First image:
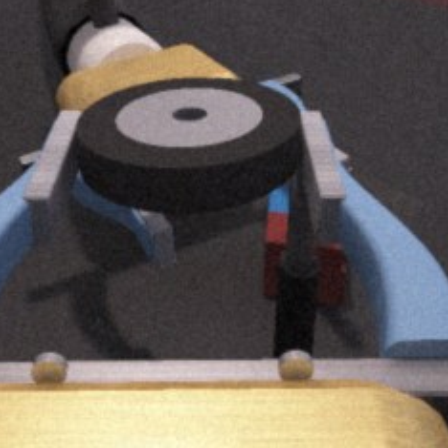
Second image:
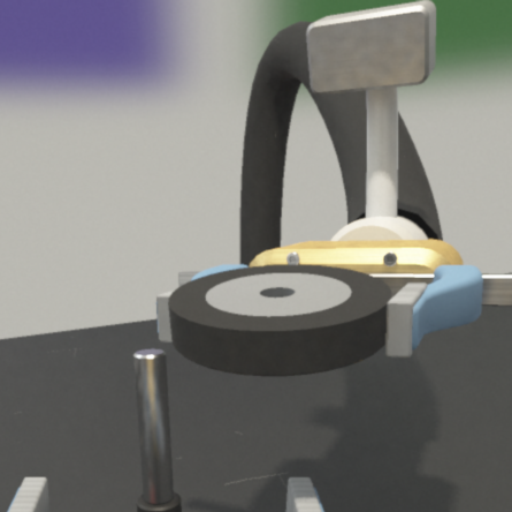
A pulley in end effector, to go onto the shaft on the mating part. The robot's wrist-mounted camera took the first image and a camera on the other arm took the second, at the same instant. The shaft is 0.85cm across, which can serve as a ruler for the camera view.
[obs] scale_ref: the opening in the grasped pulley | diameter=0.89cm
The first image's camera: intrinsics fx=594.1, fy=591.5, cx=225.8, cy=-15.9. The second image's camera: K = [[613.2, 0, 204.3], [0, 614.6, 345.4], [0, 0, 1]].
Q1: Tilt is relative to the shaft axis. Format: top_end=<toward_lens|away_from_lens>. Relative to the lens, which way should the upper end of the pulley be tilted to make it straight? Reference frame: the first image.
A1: top_end=toward_lens
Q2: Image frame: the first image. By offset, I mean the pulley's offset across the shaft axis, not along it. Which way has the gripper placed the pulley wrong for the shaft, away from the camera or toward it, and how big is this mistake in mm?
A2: Toward the camera, 14.8 mm.
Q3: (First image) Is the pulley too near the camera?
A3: Yes
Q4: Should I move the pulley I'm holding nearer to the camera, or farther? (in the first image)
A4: I should move it farther.
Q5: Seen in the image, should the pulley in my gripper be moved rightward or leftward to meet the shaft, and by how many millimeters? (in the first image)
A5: Rightward, 30.5 mm
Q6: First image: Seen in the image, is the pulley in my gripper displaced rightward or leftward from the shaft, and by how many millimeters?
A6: Leftward, 30.5 mm
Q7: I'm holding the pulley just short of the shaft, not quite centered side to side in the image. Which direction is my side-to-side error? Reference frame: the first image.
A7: Leftward.
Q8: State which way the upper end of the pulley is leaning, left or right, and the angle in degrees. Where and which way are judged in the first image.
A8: Left, 3 degrees
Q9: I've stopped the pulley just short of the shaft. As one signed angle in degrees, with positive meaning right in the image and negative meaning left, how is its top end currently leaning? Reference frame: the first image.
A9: -3°
